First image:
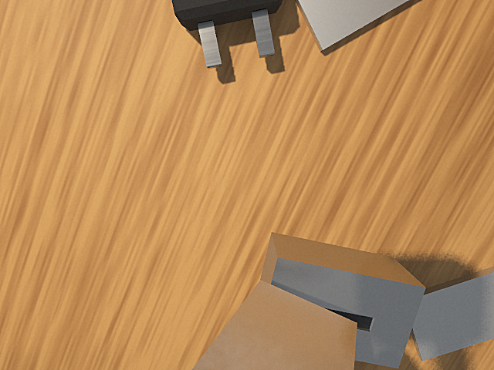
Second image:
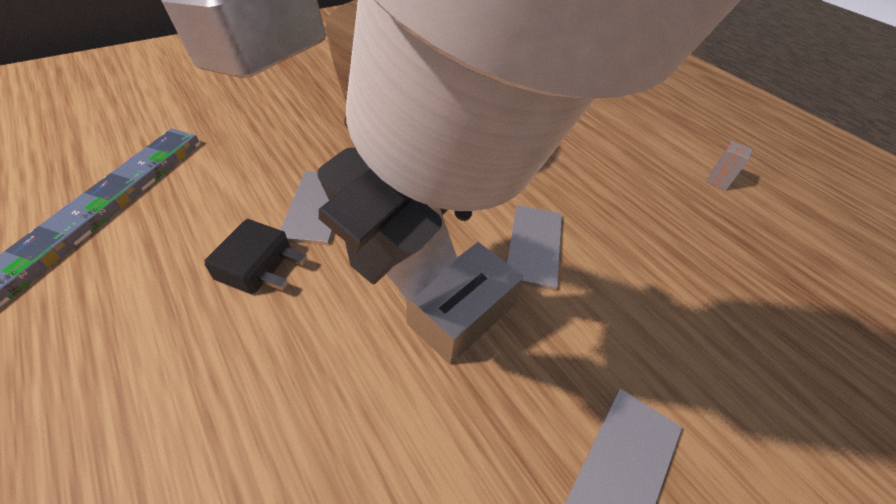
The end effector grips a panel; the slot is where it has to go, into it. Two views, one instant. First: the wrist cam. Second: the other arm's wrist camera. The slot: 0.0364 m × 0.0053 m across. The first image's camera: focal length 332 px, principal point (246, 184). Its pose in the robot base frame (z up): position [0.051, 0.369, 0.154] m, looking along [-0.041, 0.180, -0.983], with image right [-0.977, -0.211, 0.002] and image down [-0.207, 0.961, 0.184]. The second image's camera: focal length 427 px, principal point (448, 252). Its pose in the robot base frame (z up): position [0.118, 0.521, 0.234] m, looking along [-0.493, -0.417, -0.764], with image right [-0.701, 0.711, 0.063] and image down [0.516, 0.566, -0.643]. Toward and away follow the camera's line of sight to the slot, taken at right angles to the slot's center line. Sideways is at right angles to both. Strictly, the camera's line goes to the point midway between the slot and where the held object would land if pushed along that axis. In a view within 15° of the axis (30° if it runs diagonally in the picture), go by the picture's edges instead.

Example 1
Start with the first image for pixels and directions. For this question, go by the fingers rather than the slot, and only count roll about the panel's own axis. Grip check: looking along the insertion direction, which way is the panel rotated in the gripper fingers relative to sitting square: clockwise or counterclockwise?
Clockwise
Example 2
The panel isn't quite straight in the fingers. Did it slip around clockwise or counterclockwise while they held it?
It slipped around clockwise, 13 degrees.
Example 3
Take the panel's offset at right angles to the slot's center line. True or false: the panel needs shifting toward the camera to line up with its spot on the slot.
False
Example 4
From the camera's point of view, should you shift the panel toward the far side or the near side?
The far side
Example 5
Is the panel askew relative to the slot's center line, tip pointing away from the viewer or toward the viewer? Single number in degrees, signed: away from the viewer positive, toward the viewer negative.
9
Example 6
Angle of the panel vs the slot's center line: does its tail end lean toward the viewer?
Yes
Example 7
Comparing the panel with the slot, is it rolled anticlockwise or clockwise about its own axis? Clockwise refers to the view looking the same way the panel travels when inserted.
Clockwise
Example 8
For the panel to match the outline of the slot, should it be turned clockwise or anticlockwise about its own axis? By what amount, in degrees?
4 degrees anticlockwise
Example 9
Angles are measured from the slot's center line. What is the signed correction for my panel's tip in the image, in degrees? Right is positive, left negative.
-18°
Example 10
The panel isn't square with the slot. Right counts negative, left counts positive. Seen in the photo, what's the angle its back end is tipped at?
18°
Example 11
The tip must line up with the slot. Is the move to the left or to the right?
Right
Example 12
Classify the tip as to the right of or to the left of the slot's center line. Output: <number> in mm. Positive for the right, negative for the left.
-6.9
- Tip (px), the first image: (304, 305)
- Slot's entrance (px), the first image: (328, 316)
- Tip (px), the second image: (431, 277)
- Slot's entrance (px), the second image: (463, 291)
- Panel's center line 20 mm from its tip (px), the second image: (423, 263)
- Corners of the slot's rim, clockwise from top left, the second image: (438, 307), (481, 272), (488, 277), (445, 313)
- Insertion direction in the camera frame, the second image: [-0.06, 0.64, 0.76]
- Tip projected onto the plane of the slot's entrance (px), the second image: (430, 295)
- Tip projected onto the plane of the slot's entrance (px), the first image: (297, 282)
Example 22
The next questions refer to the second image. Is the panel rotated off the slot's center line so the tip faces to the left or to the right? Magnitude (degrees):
11 degrees right
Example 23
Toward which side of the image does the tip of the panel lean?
Right
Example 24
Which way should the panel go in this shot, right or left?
It should go right.
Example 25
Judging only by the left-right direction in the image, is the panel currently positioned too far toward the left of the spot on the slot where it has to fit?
Yes
